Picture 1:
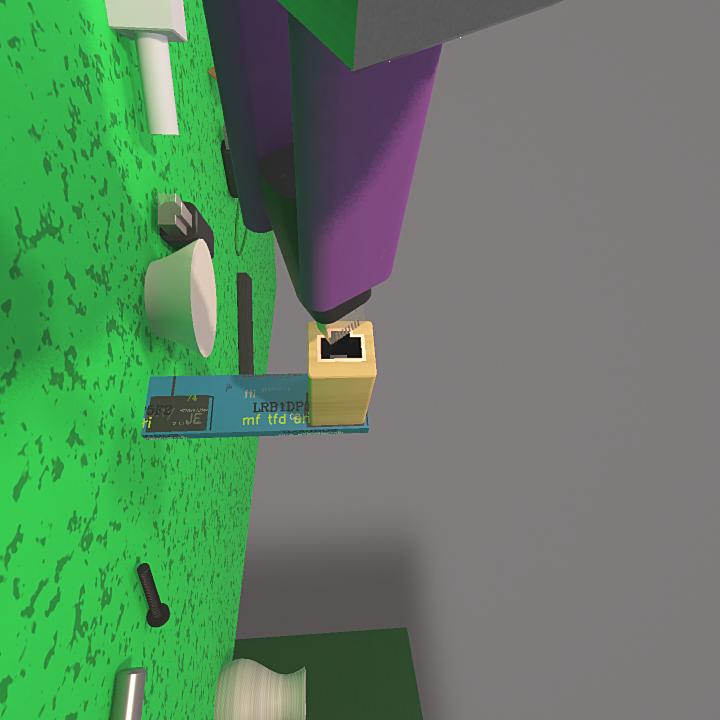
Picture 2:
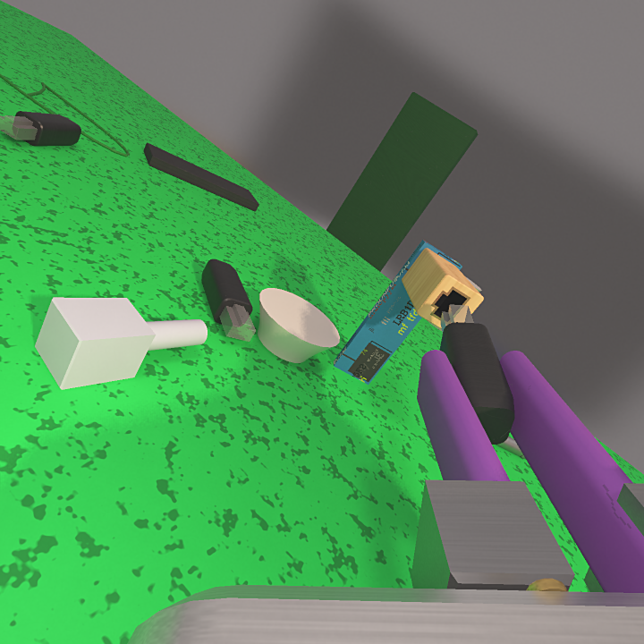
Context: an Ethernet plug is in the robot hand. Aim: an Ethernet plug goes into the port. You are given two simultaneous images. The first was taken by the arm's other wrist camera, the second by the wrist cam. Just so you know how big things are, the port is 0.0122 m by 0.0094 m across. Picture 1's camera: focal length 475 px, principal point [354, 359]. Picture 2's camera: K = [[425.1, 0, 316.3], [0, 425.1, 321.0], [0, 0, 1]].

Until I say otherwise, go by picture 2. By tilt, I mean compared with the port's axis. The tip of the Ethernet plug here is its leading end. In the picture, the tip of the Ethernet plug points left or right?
right
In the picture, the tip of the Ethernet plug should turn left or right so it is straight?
left
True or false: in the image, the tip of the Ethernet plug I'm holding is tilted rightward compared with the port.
True
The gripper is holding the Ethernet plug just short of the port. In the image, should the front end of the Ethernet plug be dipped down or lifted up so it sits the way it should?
down
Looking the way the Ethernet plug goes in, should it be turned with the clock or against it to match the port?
With it
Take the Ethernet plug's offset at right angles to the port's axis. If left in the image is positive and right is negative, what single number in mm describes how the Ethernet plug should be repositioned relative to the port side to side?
-0.7 mm
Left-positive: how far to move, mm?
-0.7 mm
